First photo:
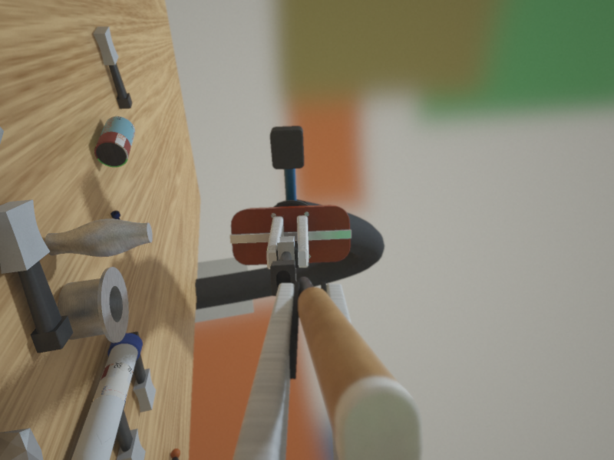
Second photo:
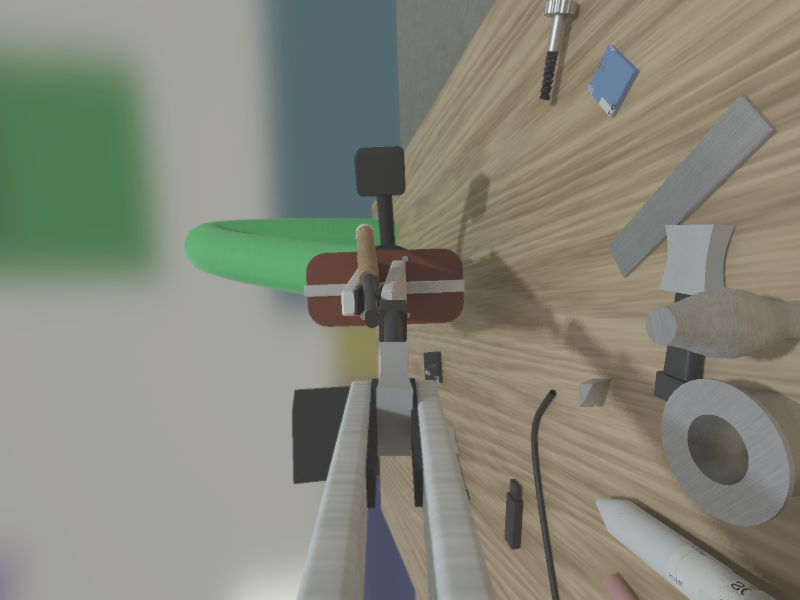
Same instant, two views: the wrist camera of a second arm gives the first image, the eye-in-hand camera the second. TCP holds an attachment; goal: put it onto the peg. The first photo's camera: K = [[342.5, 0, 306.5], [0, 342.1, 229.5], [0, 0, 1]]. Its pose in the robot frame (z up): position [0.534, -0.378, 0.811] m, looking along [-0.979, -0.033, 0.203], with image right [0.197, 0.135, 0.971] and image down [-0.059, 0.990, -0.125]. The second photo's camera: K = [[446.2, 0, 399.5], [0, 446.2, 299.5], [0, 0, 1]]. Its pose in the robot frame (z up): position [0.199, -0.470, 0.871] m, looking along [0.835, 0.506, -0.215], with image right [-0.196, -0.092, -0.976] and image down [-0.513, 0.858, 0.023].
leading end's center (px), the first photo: (283, 280)
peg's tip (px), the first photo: (303, 286)

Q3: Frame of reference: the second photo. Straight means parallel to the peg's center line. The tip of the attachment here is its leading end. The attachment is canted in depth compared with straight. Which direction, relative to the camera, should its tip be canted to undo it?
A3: Toward the camera

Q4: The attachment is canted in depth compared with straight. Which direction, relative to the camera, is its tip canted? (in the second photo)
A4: Away from the camera
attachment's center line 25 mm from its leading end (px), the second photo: (393, 340)
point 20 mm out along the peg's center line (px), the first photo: (300, 280)

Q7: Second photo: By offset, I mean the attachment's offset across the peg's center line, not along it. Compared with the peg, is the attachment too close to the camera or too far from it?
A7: Too close

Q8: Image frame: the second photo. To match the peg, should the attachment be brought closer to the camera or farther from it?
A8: Farther
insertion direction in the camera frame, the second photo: [-0.10, -0.46, 0.88]

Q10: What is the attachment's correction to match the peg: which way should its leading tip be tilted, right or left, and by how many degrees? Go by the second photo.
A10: Left, 4 degrees

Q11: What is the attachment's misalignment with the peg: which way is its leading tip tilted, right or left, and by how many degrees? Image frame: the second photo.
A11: Right, 4 degrees
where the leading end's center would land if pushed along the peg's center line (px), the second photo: (392, 312)
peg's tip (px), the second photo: (372, 318)
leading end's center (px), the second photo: (392, 315)
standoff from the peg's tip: 3 mm
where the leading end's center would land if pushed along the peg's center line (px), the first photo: (283, 281)
